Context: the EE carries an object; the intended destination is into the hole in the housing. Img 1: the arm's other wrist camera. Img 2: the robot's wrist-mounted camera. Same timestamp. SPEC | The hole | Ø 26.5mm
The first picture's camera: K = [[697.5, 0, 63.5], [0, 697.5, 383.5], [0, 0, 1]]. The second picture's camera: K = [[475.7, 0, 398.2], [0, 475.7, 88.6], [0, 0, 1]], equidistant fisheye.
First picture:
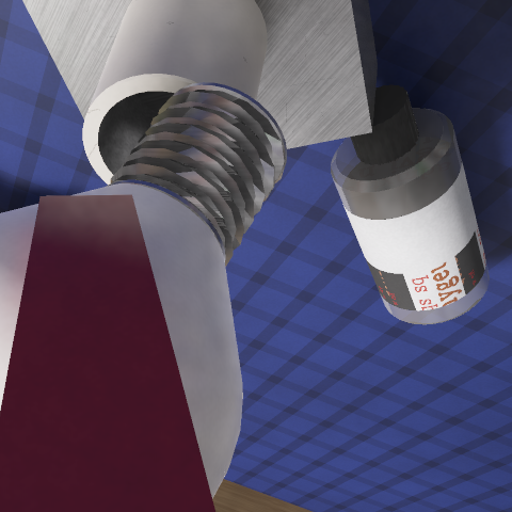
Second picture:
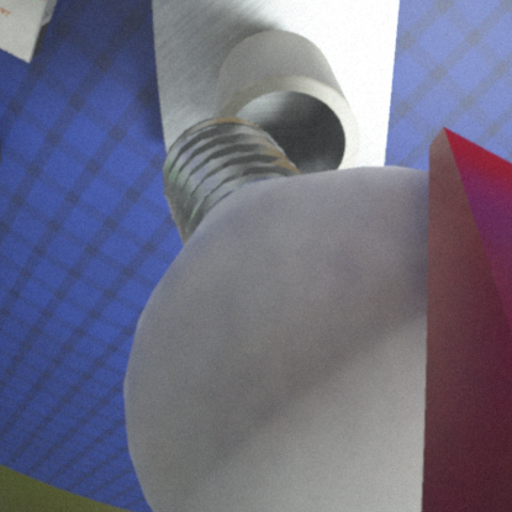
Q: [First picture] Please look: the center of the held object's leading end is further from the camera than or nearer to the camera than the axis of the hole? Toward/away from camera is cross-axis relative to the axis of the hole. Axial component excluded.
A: nearer
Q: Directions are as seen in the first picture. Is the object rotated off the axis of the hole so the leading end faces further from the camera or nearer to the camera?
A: nearer
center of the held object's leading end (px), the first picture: (224, 137)
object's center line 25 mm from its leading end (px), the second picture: (263, 241)
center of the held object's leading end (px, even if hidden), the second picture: (219, 169)
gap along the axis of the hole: 3.9 mm
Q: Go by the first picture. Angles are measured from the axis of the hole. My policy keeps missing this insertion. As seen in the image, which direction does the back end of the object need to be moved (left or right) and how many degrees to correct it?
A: Right, 16 degrees
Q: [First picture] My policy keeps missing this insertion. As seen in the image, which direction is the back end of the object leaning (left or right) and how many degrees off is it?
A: Left, 16 degrees
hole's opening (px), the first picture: (161, 148)
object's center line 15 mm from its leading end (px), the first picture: (186, 194)
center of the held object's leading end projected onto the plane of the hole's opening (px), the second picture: (220, 160)
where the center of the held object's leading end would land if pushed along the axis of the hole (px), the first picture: (228, 123)
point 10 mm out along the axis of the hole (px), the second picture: (290, 172)
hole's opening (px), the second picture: (286, 147)
